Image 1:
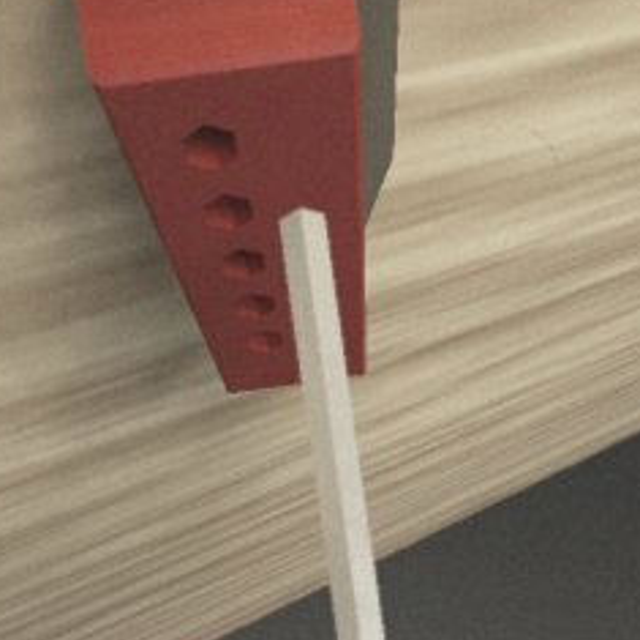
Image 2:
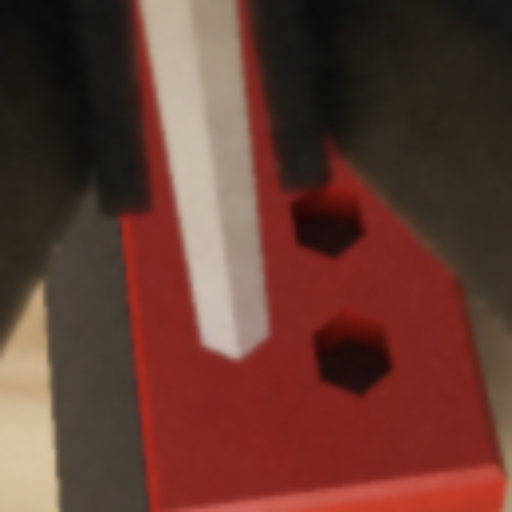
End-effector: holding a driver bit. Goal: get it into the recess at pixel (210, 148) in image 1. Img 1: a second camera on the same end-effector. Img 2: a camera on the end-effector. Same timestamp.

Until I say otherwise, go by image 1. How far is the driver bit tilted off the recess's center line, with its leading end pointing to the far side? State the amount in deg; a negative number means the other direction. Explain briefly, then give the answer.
Leading end at [302, 223]
30 mm back along its center line: [347, 545]
If it were straight, that would be at [348, 548]
The difference has a component of 2.8 px to the near side
At about 2.64 px/mm, that's 2.8 / 2.64 = 1.1 mm
Its rear end leans asin(1.1 / 30) = 2° that way, so its leading end points to the far side
So: 2
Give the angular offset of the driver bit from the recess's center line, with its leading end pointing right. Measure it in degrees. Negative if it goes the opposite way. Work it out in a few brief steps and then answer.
Leading end at [302, 223]
30 mm back along its center line: [347, 545]
If it were straight, that would be at [348, 548]
The difference has a component of 0.8 px left
At about 10.84 px/mm, that's 0.8 / 10.84 = 0.1 mm
Its rear end leans asin(0.1 / 30) = 0° that way
So: 0
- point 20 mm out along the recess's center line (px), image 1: [241, 365]
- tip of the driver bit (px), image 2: [233, 320]
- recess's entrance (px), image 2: [352, 352]
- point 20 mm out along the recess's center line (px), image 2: [349, 225]
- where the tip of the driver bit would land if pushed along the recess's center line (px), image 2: [240, 366]
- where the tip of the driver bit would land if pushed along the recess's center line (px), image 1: [290, 138]
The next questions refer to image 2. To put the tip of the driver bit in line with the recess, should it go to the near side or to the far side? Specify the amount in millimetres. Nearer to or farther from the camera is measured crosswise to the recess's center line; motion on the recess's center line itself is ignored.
0.5 mm to the far side
